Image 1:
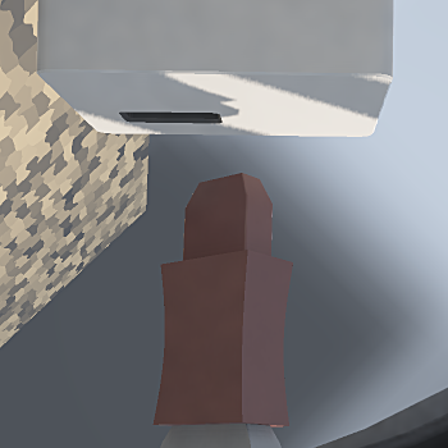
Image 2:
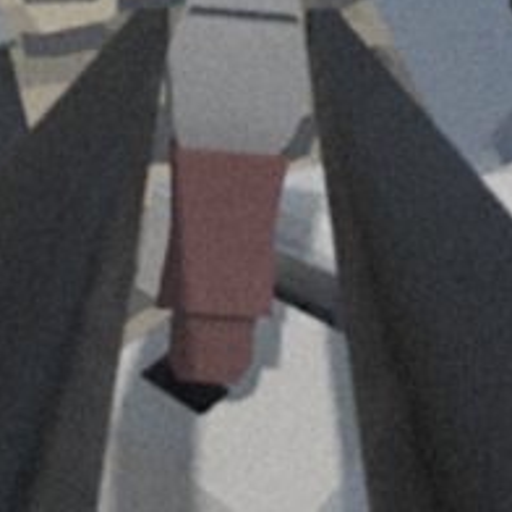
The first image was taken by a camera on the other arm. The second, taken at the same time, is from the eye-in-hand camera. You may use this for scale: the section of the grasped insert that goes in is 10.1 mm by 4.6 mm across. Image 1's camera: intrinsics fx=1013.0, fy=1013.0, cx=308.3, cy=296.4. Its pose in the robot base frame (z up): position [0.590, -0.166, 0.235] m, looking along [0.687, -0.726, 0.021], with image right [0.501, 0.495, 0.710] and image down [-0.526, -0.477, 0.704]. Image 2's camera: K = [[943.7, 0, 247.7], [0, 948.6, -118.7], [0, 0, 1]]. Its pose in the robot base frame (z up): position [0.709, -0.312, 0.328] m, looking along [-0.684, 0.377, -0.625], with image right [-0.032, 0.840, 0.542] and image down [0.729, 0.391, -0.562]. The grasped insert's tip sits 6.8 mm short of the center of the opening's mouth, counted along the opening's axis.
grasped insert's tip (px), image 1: [229, 181]
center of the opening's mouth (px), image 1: [171, 117]
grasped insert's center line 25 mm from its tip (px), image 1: [221, 393]
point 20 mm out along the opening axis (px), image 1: [168, 291]
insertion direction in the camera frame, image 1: [0.01, -1.00, 0.03]
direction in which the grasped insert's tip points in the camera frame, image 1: [0.02, -0.98, 0.18]
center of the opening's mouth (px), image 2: [184, 382]
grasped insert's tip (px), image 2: [207, 373]
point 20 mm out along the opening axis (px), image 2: [183, 244]
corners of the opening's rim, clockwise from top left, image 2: [141, 374], [168, 353], [228, 390], [202, 414]
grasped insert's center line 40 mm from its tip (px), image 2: [238, 49]
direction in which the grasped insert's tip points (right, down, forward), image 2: [-0.09, 0.99, 0.11]
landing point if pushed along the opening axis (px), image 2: [208, 421]
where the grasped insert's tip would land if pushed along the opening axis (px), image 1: [230, 123]

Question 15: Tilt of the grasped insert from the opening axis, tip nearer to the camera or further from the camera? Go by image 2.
nearer

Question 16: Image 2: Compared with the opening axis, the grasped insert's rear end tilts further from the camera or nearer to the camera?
further

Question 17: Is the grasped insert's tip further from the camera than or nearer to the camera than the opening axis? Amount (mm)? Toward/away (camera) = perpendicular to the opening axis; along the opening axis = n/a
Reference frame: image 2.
nearer, 6.5 mm

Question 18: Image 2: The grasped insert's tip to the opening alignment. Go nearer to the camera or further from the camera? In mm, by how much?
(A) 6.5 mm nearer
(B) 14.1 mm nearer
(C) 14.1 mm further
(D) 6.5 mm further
D

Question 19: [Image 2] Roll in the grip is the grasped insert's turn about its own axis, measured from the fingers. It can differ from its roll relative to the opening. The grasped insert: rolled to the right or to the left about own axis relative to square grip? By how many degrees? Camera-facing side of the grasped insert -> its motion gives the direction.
0°

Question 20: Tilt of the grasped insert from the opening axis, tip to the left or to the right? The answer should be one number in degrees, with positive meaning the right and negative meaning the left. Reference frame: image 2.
-5

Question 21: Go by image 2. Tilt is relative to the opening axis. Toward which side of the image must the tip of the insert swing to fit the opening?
Right

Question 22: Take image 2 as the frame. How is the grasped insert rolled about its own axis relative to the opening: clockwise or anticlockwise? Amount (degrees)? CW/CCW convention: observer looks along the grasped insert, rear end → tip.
anticlockwise, 39°

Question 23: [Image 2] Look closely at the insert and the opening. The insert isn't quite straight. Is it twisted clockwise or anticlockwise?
anticlockwise
